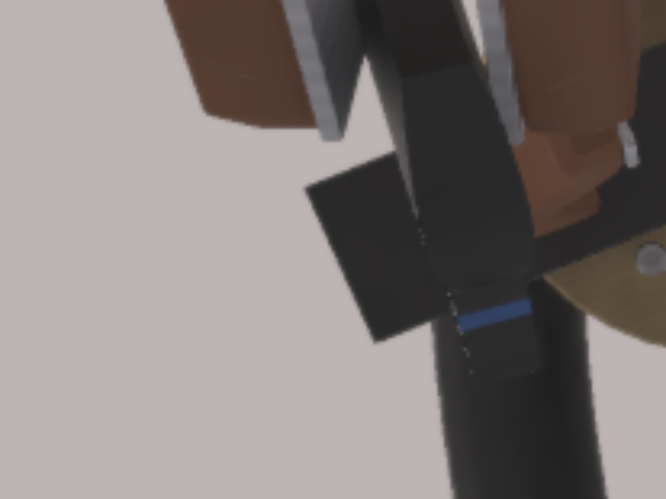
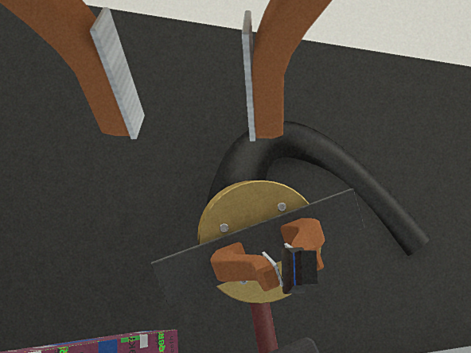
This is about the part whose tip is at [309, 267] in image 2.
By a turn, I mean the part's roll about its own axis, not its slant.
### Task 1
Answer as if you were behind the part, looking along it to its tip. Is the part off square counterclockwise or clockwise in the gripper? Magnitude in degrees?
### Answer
counterclockwise, 20°
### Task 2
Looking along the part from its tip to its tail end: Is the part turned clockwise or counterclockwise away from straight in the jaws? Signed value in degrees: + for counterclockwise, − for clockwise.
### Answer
-20
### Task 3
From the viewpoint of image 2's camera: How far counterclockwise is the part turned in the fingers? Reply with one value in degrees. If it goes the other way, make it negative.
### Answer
-20
